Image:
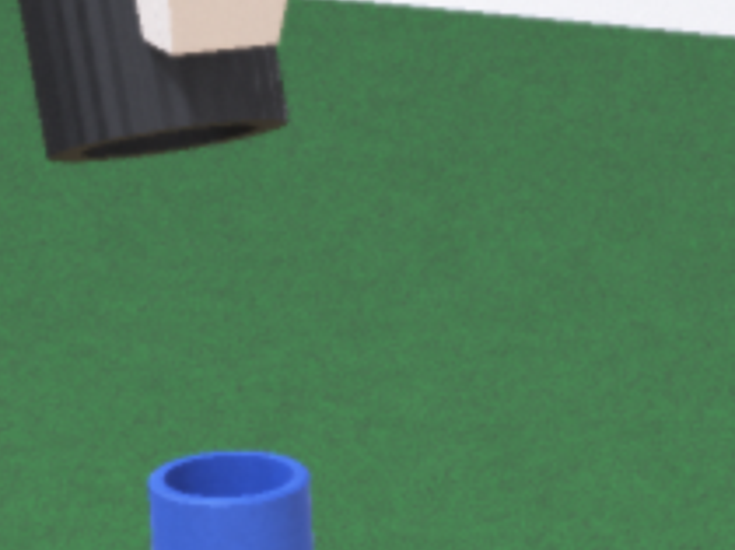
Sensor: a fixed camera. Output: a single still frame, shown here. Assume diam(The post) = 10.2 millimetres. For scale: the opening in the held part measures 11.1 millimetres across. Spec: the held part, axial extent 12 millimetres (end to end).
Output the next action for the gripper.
Tilt the held part's rear end 6.7 degrees right and 19.8 degrees closer to the camera, pivoting on its leading end. Move the held part 2.5 mm right and 3.8 mm closer to the camera. Then guide it straight on.
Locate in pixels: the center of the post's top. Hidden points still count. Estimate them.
(229, 475)
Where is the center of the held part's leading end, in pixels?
(168, 141)
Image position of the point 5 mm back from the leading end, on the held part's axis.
(154, 61)
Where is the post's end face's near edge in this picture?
(231, 502)
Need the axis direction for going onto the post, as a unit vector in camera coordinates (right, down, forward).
[-0.01, 0.92, 0.38]
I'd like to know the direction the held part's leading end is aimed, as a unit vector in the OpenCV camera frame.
[0.16, 0.98, 0.07]
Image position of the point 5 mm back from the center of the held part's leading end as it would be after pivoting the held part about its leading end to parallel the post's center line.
(164, 62)
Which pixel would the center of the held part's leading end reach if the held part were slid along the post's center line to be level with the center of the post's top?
(188, 458)
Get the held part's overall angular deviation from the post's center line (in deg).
20.9
